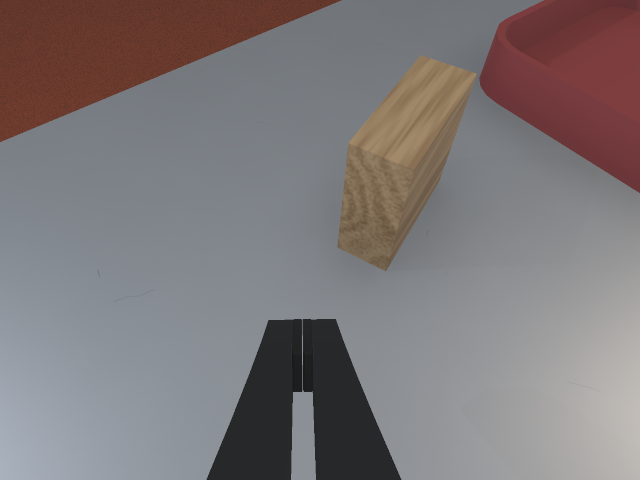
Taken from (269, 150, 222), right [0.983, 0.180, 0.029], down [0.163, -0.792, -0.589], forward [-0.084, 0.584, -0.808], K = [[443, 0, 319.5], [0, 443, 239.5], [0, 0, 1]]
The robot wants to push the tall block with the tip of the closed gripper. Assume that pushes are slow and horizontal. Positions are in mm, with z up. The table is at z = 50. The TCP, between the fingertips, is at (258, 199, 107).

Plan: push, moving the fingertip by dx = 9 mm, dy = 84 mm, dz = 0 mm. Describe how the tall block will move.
It slides, and turns clockwise by about 5° (seen from above).

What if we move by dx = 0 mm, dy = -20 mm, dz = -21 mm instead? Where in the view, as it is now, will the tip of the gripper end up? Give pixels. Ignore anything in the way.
(288, 431)

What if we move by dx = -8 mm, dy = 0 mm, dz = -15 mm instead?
(277, 351)

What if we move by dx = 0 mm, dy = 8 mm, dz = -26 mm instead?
(307, 345)

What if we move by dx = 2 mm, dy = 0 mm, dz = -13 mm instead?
(309, 355)

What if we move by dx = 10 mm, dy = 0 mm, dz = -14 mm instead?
(334, 363)

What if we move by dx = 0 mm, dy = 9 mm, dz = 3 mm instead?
(309, 301)
